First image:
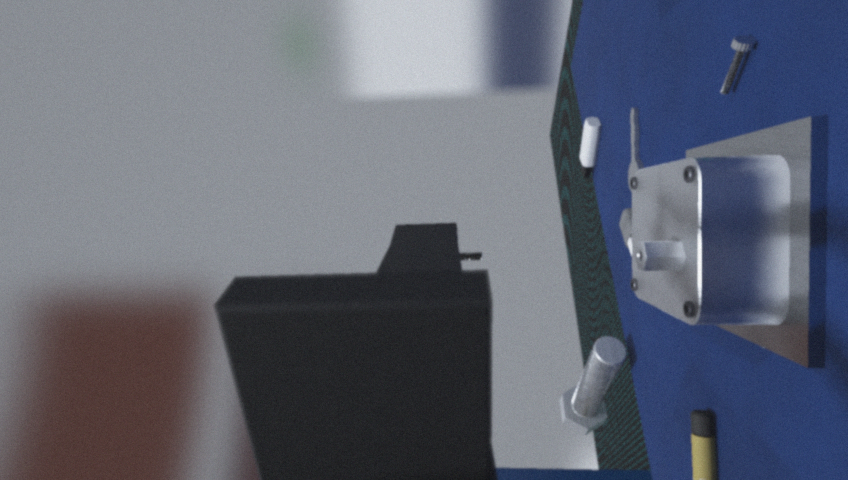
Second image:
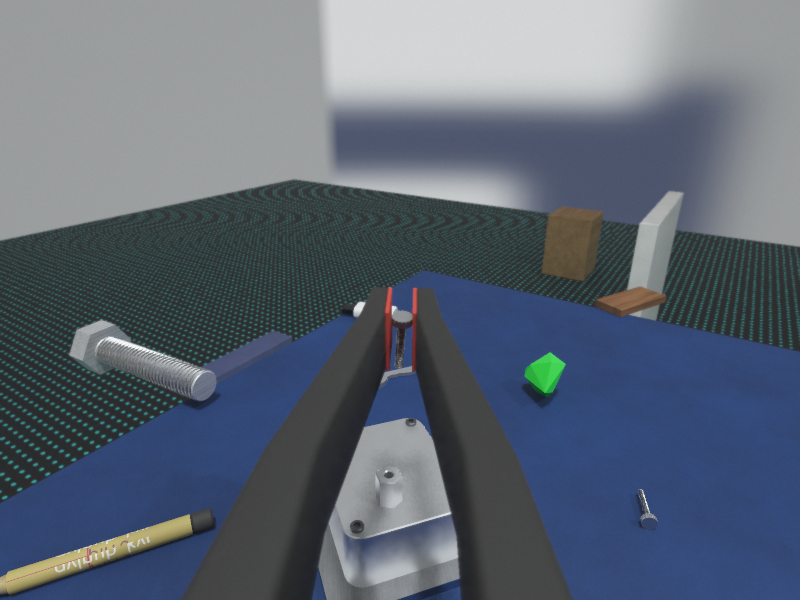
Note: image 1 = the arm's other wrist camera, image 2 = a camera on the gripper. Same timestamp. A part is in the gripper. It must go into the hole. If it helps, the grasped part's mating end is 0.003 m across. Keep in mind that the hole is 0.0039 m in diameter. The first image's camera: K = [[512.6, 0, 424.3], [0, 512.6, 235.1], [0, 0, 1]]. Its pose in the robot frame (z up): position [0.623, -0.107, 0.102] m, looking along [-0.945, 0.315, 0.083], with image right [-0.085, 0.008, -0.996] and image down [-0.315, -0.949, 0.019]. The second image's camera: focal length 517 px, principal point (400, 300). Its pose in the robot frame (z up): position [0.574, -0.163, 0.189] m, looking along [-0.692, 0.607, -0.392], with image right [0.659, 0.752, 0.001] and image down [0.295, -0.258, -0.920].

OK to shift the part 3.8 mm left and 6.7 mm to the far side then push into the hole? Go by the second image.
Not yet. Swing the part's back end 3° left and 8° to the far side, pivoting on its tip. Then make that move, and guide it straight in.
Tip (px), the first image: (482, 256)
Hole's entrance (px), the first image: (639, 255)
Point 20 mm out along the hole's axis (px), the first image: (580, 256)
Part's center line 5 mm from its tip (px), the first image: (467, 256)
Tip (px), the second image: (398, 366)
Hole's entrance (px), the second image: (388, 474)
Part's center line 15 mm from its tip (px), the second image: (401, 330)
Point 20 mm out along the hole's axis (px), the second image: (388, 433)
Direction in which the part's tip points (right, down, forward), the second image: [-0.06, 0.85, 0.52]
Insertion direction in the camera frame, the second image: [0.00, 0.92, 0.39]
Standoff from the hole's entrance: 53.8 mm
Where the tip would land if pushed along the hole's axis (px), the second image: (398, 486)
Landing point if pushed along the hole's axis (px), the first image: (647, 253)
